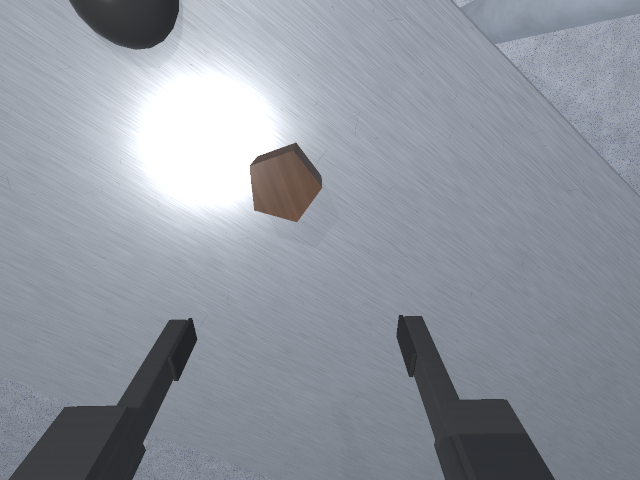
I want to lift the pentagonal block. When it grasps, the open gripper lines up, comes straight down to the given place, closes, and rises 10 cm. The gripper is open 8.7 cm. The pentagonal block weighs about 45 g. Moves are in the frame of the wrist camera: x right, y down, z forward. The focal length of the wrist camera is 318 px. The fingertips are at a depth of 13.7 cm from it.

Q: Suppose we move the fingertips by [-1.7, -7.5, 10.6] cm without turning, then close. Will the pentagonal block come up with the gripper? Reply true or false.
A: false

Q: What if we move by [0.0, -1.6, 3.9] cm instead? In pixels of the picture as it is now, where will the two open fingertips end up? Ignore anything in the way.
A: [223, 280] and [380, 278]

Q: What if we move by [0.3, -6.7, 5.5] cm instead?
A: [236, 192] and [380, 189]

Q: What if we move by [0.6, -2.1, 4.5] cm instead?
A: [237, 269] and [389, 267]

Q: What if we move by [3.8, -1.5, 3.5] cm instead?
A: [291, 281] and [452, 279]

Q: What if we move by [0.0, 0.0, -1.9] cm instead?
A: [174, 343] and [409, 339]

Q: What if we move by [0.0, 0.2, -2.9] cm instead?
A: [161, 357] and [418, 352]

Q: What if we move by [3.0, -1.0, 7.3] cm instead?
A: [283, 282] and [415, 280]

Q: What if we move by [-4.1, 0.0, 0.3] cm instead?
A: [104, 326] and [302, 323]
